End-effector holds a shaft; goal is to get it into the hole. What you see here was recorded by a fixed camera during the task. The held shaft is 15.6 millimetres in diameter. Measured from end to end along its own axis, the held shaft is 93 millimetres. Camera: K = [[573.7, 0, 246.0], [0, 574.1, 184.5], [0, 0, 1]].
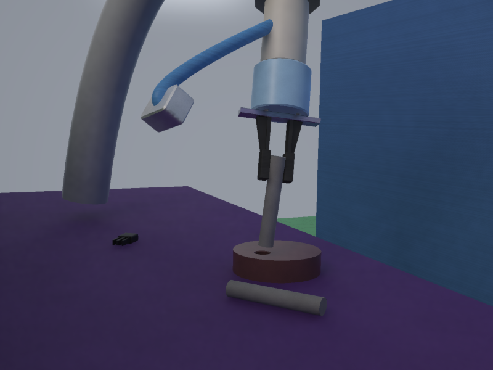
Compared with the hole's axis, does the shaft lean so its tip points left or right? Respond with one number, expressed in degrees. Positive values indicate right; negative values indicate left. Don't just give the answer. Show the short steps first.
Tip at [265, 245]
50 mm back along its center line: [272, 198]
If it were straight, that would be at [266, 197]
The difference has a component of 5.8 px right
At about 0.98 px/mm, that's 5.8 / 0.98 = 5.9 mm
Its rear end leans asin(5.9 / 50) = 7° that way, so its tip points left
Answer: -7

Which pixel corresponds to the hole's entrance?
[262, 252]

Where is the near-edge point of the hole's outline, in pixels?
[262, 254]

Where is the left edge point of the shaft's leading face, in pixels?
[258, 244]

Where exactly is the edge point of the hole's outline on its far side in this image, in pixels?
[262, 250]

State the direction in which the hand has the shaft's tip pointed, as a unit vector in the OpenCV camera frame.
[-0.13, 0.98, 0.12]

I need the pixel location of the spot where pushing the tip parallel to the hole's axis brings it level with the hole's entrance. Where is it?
[265, 255]
